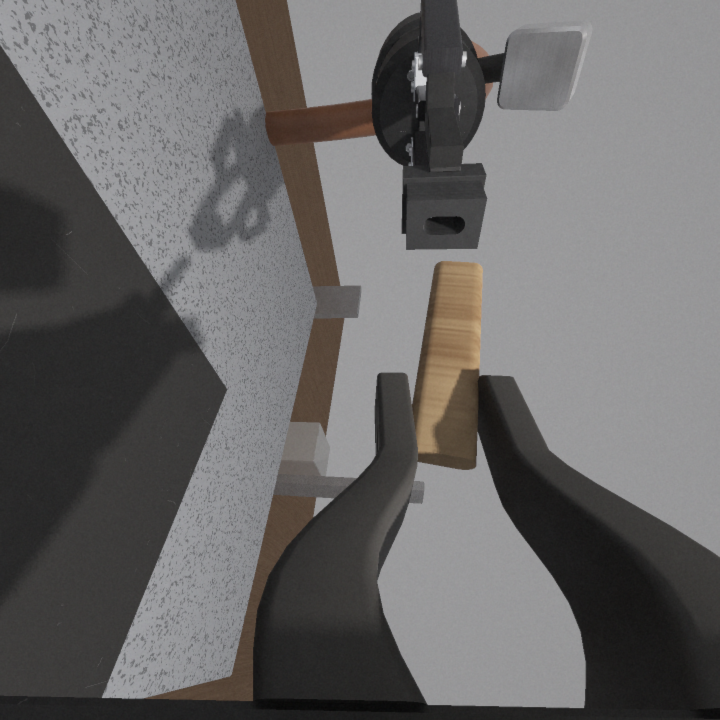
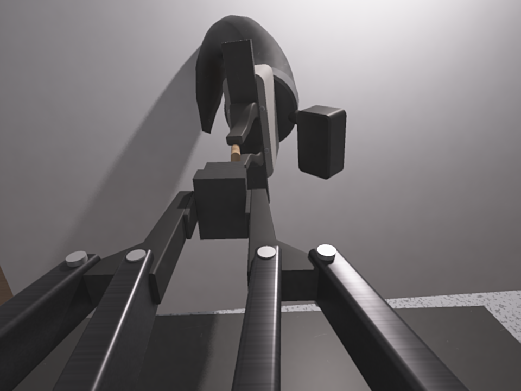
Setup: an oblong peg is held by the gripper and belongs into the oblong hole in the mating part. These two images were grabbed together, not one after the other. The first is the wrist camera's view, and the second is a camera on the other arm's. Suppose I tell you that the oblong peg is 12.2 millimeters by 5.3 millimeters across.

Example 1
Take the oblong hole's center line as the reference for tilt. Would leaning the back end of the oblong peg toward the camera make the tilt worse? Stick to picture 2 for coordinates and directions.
No
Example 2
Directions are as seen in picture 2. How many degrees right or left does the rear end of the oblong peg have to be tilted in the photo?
2° right.
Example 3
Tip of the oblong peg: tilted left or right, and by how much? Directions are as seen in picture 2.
Right by 2°
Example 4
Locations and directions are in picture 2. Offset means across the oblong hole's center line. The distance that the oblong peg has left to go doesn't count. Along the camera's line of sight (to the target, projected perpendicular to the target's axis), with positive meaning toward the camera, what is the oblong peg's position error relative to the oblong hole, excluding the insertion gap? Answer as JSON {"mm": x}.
{"mm": 1.9}
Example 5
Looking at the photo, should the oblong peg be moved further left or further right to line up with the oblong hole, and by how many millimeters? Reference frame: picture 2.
Further left, 1.7 mm
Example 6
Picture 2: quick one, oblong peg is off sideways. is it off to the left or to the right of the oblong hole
to the right
